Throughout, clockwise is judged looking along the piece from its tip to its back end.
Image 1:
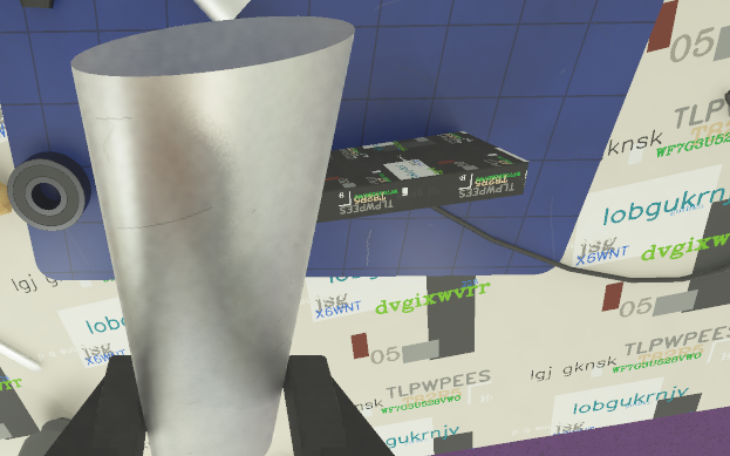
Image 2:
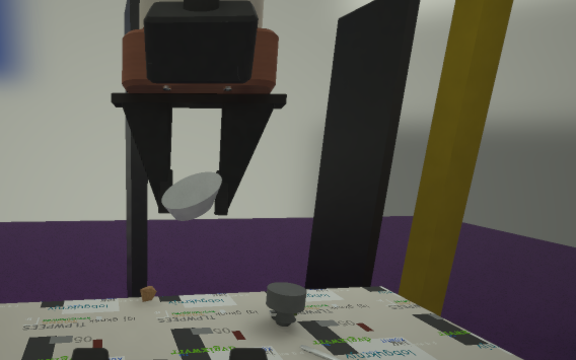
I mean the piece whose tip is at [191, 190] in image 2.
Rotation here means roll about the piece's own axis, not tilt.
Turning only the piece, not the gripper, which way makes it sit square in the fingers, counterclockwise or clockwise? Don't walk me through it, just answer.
clockwise
